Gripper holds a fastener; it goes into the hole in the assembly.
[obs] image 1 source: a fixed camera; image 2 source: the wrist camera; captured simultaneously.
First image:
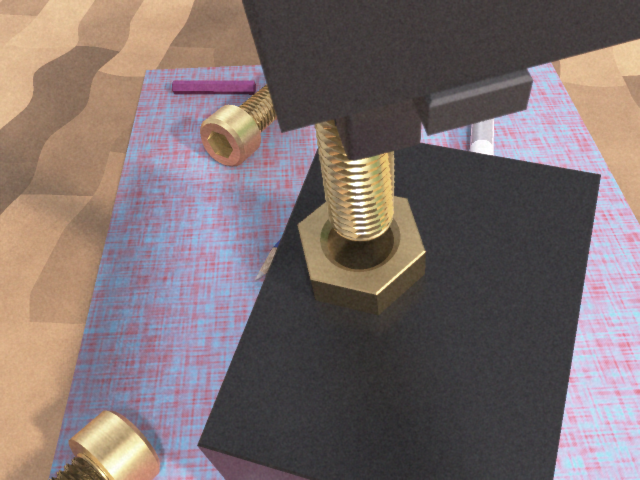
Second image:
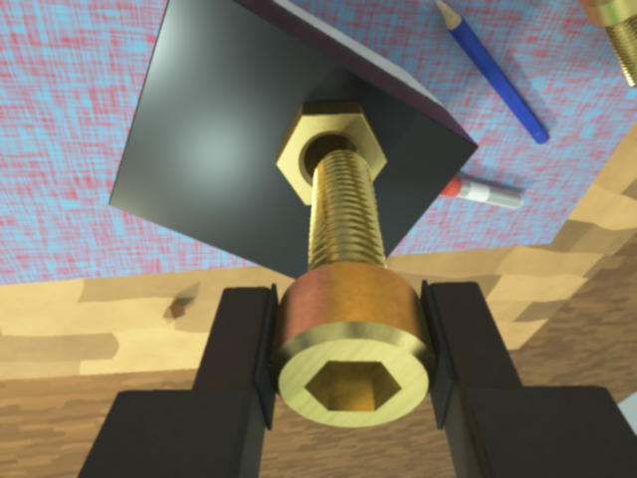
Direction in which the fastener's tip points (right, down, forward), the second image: [0.03, -0.59, 0.81]
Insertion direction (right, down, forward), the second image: [-0.02, -0.58, 0.81]
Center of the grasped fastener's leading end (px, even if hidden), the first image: (361, 214)
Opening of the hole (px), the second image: (331, 163)

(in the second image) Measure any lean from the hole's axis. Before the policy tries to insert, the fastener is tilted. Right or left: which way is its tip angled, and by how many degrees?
Right, 2.7 degrees

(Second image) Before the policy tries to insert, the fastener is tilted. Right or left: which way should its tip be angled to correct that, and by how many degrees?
Left, 2.7 degrees
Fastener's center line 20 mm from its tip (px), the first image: (358, 176)
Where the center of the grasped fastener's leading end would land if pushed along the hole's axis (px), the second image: (341, 166)
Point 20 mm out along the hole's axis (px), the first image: (355, 199)

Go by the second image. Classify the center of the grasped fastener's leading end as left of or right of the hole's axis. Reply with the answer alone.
Right
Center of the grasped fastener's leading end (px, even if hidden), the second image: (342, 175)
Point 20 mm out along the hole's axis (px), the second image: (334, 189)
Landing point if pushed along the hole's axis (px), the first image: (362, 226)
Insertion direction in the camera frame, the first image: [0.10, 0.53, 0.84]
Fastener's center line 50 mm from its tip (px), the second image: (346, 265)

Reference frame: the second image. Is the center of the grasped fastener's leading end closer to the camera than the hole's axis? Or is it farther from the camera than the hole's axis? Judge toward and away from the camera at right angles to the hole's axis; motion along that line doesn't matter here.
Farther

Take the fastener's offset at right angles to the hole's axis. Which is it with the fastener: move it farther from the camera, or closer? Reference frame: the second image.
Move it closer to the camera, 2.1 mm.
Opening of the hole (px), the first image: (360, 237)
